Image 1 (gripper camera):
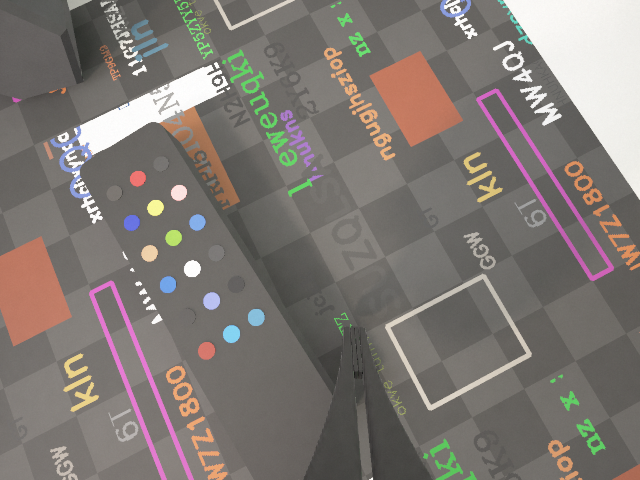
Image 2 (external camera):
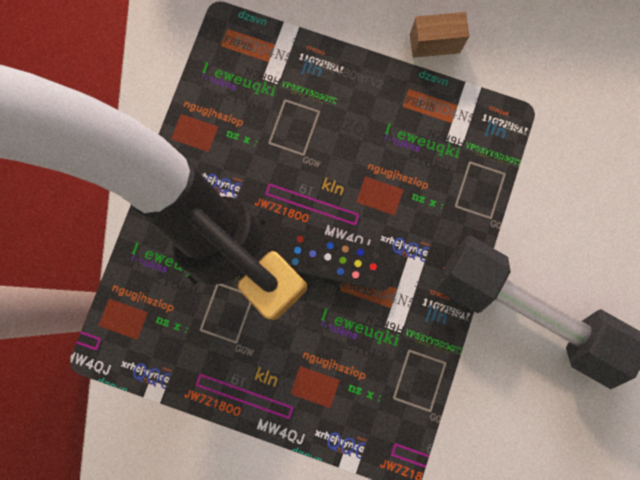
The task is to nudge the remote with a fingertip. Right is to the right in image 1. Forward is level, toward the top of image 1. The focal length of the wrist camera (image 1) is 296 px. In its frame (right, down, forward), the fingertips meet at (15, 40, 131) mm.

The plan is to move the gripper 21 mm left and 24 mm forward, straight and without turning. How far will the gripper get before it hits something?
All the way

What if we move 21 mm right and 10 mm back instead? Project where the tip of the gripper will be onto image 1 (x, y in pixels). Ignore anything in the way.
(403, 354)

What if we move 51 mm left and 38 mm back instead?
(237, 420)
